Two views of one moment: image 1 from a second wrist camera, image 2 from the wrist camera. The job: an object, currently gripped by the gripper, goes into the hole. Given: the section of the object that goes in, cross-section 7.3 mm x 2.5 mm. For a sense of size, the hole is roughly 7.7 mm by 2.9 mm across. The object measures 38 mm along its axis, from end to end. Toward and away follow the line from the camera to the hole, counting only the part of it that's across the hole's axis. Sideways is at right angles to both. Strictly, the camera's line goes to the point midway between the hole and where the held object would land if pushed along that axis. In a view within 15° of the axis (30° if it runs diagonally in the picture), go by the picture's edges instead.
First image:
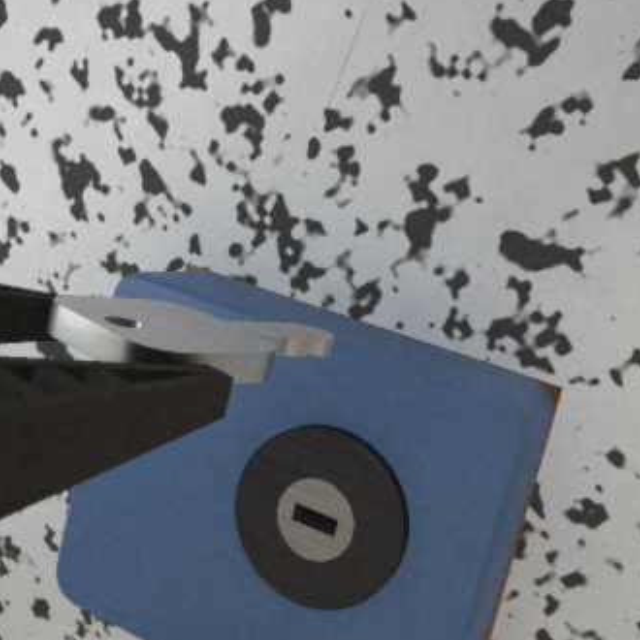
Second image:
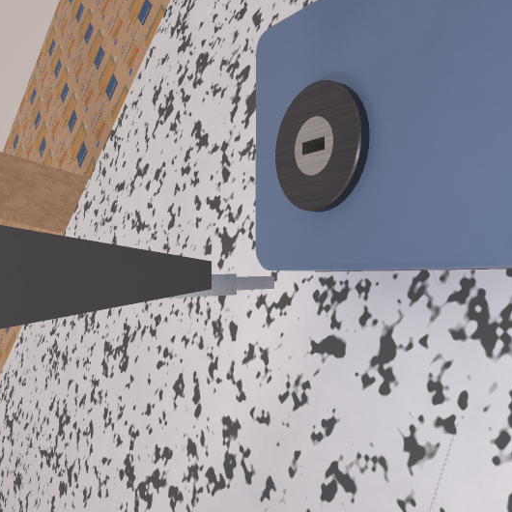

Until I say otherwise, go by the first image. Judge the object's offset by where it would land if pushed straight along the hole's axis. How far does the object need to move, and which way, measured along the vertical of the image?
23.3 mm toward the bottom
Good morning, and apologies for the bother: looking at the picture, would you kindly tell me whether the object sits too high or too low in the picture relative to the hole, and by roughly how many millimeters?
Too high, by 23.3 mm
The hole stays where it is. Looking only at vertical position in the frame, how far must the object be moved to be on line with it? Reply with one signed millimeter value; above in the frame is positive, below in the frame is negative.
-23.3 mm
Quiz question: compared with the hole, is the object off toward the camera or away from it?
Toward it
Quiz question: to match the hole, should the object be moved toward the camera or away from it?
Away from it
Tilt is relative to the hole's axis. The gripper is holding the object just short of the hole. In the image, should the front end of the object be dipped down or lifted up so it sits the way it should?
up
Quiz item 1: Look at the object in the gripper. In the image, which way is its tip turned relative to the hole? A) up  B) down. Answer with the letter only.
B
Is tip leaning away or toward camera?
toward
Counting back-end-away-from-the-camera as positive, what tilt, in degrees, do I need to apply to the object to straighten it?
-11 degrees
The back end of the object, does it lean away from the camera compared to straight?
Yes
